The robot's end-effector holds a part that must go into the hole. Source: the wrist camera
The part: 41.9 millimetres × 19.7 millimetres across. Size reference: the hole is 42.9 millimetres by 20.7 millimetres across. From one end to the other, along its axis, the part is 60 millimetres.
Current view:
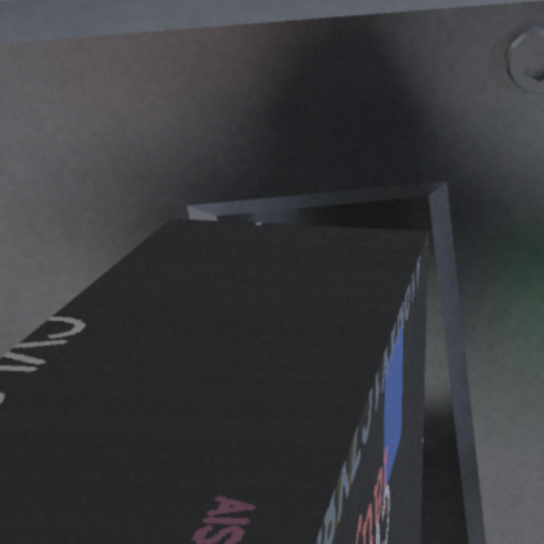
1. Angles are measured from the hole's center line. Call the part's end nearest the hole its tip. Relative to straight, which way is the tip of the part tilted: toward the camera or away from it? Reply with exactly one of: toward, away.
away
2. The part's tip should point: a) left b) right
a
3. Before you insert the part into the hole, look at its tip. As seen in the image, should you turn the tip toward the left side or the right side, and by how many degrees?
The left side, 6 degrees
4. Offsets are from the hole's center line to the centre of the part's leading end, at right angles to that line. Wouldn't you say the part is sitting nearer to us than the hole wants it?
Yes
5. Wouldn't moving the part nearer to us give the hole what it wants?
No
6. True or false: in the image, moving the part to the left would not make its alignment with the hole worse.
False
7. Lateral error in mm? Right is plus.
-3.2 mm
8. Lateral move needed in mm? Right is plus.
3.2 mm
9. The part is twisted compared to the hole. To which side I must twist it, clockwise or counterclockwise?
Counterclockwise
